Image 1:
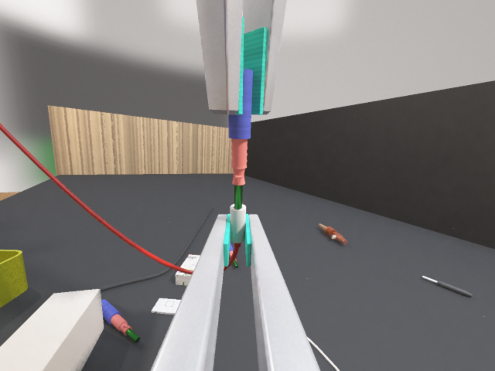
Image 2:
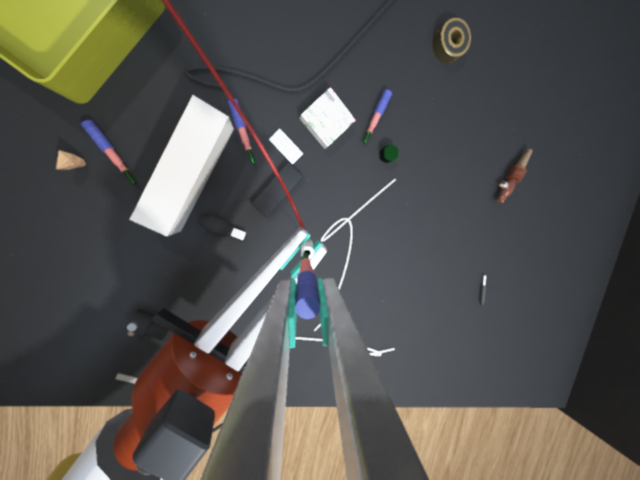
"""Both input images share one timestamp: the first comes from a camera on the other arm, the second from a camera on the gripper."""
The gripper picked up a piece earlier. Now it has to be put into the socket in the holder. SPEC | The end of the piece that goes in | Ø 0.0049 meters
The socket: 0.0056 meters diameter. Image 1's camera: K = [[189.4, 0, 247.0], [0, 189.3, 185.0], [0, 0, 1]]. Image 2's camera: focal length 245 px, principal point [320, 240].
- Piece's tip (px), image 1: [238, 207]
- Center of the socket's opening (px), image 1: [238, 207]
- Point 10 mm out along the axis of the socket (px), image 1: [238, 192]
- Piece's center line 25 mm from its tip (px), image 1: [238, 168]
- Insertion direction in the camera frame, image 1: [-0.03, 0.93, 0.37]
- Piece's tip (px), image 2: [305, 255]
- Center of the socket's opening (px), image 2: [307, 252]
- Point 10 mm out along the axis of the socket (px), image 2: [307, 257]
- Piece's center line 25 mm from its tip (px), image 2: [306, 268]
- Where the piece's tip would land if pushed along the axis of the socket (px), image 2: [305, 255]
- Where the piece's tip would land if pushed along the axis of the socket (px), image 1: [238, 208]
